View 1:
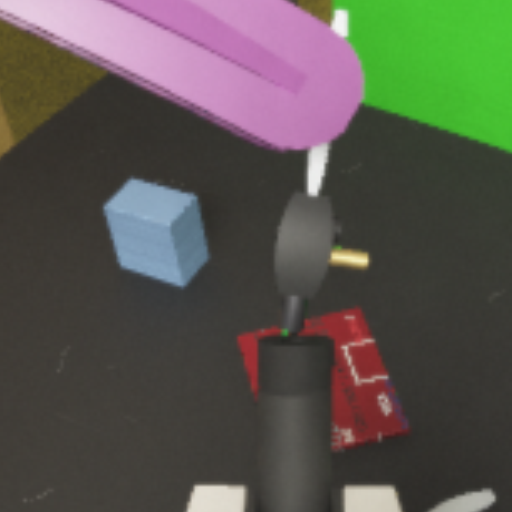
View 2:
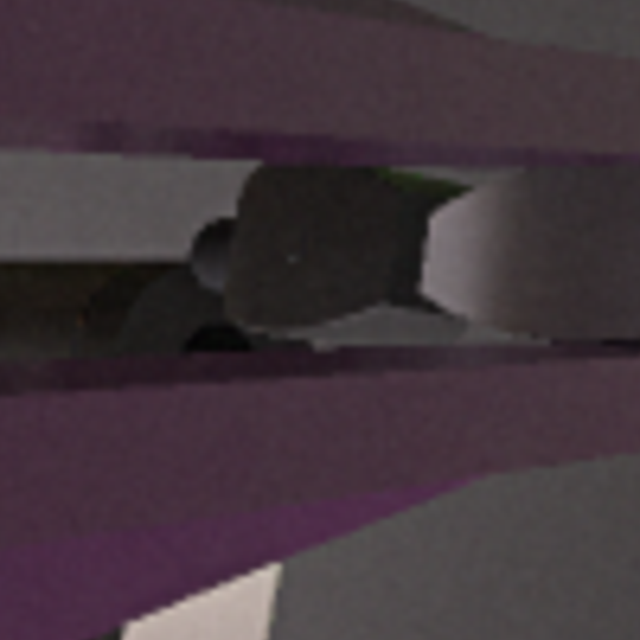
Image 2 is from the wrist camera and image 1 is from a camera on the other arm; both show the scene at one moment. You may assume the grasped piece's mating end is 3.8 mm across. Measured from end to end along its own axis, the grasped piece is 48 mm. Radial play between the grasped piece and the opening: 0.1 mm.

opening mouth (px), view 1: (295, 339)
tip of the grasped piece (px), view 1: (290, 330)
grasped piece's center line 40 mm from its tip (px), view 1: (333, 62)
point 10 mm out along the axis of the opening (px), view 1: (296, 269)
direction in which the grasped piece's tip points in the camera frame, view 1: [-0.15, 0.94, 0.29]
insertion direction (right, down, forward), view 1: [0.00, 0.95, 0.32]
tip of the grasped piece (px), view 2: (221, 254)
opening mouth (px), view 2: (217, 361)
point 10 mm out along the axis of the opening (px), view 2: (289, 367)
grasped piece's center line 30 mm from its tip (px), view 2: (556, 255)
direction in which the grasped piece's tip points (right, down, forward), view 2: [-0.70, 0.00, 0.71]
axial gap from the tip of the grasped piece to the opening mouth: 0 mm
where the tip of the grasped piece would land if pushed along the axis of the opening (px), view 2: (218, 254)
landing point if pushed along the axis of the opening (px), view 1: (290, 333)
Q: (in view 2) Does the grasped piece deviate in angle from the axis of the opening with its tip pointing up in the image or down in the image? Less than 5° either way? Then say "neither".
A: neither
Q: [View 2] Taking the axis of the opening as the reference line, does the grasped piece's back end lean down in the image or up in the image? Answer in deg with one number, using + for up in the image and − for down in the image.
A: 0
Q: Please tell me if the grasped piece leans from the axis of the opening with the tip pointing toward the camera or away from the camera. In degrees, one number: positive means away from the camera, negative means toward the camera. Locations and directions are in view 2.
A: -9
